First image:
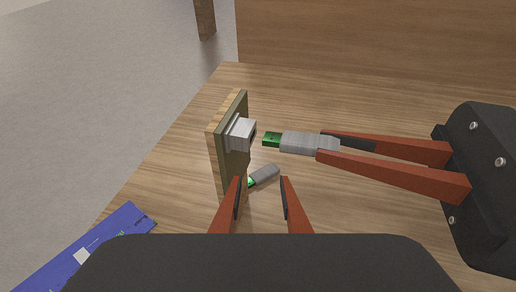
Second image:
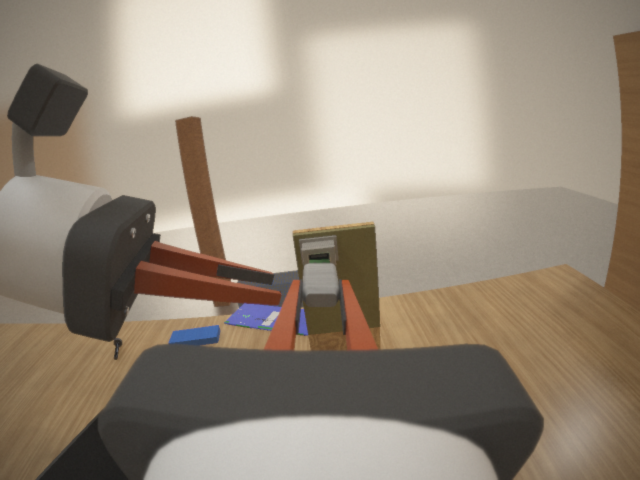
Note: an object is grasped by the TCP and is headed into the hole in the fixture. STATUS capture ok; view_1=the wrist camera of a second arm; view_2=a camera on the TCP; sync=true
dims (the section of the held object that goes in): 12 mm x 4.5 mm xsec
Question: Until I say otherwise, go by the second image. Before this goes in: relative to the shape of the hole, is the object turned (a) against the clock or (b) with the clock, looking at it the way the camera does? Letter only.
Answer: b
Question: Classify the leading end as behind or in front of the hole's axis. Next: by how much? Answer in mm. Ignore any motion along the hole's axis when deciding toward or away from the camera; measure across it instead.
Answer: behind, 0.3 mm
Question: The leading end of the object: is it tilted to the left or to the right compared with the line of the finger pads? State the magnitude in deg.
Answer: left, 1.2 deg
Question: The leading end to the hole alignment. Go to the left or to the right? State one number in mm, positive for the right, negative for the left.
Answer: -0.1
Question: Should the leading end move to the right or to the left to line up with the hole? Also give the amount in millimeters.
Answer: left, 0.1 mm
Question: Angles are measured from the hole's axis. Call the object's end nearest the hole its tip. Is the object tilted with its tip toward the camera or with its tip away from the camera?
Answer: It's tilted 2.3° with its tip away from the camera.
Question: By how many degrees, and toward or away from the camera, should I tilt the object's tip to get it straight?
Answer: 2.3 degrees, toward the camera.
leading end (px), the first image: (264, 138)
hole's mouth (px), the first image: (252, 135)
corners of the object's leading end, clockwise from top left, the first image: (266, 130), (266, 136), (261, 146), (261, 140)
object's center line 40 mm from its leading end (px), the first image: (324, 146)
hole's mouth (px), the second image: (319, 257)
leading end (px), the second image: (319, 263)
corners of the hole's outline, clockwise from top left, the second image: (308, 255), (329, 252), (329, 260), (309, 262)
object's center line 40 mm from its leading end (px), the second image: (320, 291)
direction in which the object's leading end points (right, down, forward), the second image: [-0.02, -0.29, 0.96]
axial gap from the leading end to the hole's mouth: 8.0 mm
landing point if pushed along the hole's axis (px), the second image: (319, 258)
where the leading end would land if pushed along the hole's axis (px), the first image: (252, 136)
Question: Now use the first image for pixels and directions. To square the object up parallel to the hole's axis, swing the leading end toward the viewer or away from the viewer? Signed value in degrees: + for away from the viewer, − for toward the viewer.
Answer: -0.7
